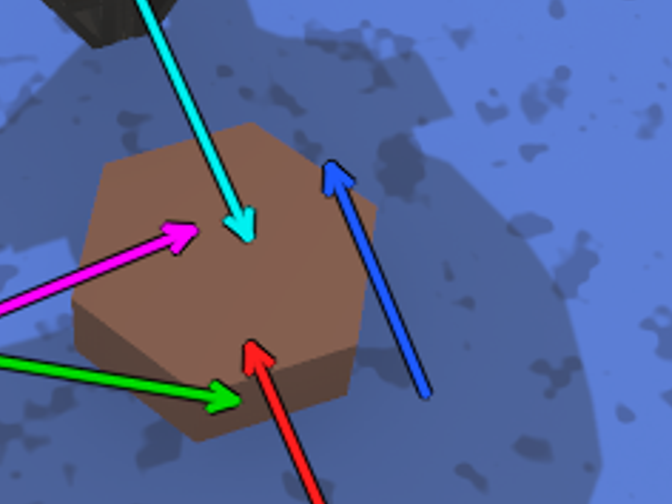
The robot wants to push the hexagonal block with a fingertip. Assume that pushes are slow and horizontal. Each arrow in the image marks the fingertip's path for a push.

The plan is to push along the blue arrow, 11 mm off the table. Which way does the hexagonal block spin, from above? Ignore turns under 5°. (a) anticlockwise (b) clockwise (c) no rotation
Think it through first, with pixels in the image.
The push goes from (425, 393) to (330, 166).
In the image, it goes mostly up.
The center of mass is at (224, 278). Projected to the push's height, it's at (225, 269).
The push's line passes right of the center of mass.
Pushing up, right of the center of mass, turns it counterclockwise.
Answer: a
